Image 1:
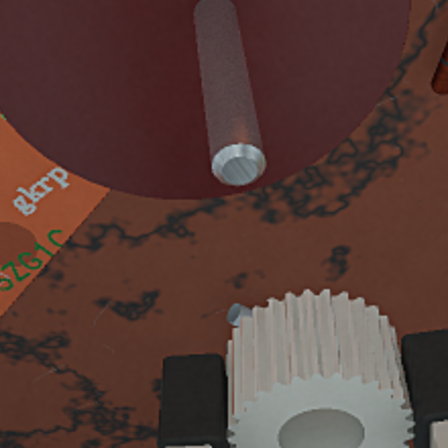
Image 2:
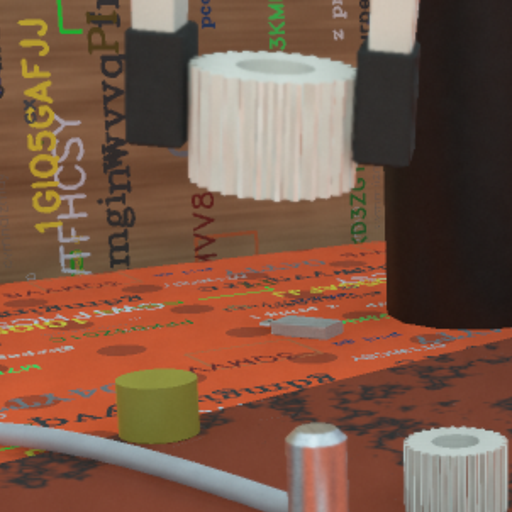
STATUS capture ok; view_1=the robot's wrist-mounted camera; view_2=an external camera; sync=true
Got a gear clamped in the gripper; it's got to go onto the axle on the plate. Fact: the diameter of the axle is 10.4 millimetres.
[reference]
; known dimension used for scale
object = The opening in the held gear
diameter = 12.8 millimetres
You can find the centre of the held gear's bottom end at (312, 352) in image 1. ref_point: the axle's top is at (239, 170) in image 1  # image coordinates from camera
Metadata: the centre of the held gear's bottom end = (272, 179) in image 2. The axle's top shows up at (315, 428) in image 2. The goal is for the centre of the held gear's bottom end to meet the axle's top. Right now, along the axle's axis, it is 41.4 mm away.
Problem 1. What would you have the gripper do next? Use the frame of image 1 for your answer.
Swing the gear's tail end 4.6 deg to the right and 6.5 deg away from the viewer, pivoting on its leading end. Shift the gear 6 mm to the left and 8 mm toward the viewer. Then guide it straight on.
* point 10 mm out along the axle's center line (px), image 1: (245, 204)
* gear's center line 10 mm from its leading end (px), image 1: (317, 395)
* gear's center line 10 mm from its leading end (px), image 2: (274, 120)
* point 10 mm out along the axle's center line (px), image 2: (313, 371)
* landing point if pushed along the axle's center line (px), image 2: (282, 416)
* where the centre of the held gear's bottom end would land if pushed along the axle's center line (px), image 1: (277, 194)

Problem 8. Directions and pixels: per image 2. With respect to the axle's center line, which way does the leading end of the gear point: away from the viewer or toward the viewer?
away

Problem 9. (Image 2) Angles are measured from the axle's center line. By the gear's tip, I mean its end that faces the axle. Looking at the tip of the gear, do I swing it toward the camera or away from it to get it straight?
Toward
